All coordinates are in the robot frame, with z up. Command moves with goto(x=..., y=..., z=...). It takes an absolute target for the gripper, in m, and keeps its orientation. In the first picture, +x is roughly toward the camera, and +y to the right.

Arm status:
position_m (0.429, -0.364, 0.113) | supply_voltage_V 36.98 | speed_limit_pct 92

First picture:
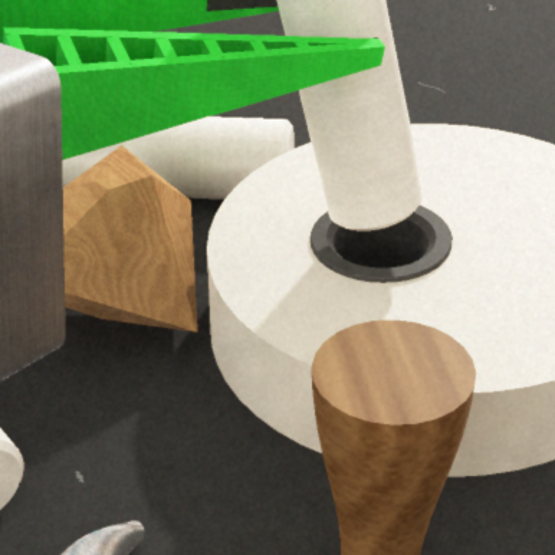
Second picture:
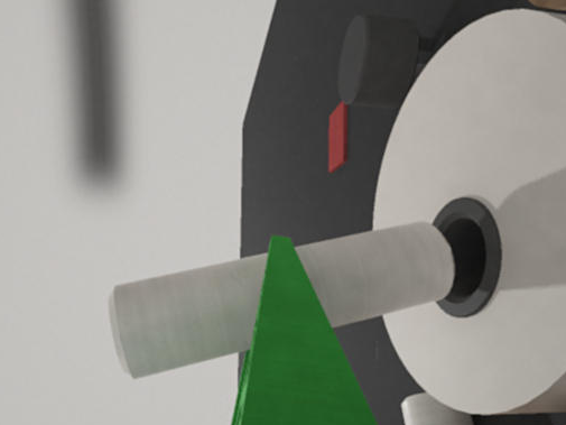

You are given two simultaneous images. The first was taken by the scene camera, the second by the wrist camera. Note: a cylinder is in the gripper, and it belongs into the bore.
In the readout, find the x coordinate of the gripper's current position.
0.429 m
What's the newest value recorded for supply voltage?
36.98 V
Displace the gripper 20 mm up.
goto(x=0.429, y=-0.364, z=0.133)
